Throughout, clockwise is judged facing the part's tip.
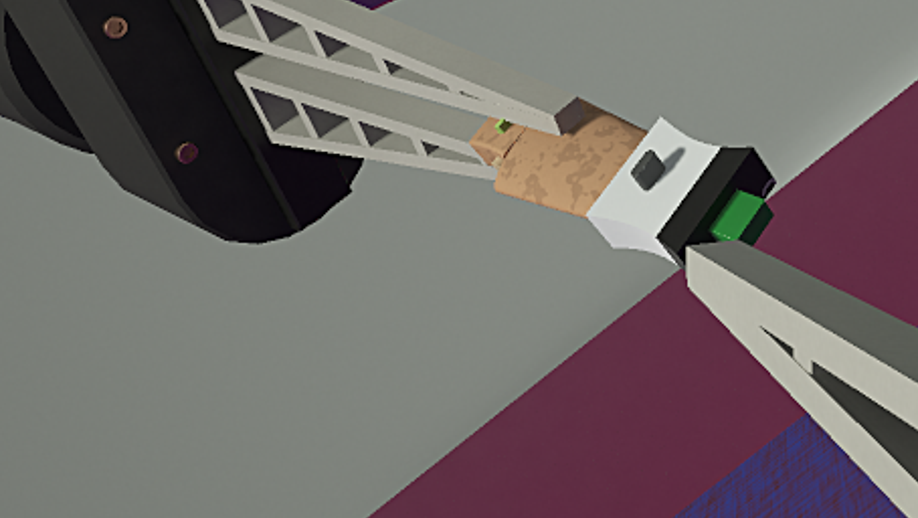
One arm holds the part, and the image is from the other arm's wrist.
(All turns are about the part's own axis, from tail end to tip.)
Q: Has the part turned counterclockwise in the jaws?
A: yes
